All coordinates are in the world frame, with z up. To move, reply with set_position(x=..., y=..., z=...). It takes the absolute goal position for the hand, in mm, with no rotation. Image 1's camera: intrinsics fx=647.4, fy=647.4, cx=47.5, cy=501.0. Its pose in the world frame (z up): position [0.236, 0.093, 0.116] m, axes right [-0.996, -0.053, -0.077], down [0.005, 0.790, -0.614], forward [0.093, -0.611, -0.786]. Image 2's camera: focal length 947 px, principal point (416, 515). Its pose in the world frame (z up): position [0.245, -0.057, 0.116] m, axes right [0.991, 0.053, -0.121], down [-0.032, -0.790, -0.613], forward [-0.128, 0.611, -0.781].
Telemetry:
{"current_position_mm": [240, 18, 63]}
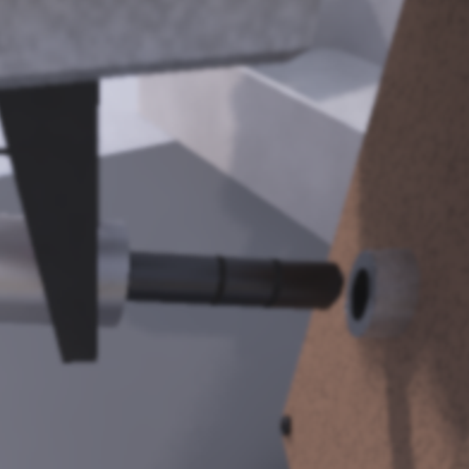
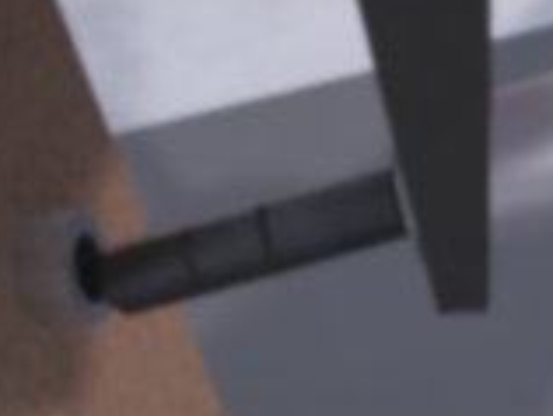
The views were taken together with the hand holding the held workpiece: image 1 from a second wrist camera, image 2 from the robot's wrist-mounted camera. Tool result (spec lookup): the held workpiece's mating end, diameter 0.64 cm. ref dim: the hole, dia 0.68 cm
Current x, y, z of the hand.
[240, 18, 63]
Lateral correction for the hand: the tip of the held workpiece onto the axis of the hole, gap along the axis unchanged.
set_position(x=240, y=21, z=63)
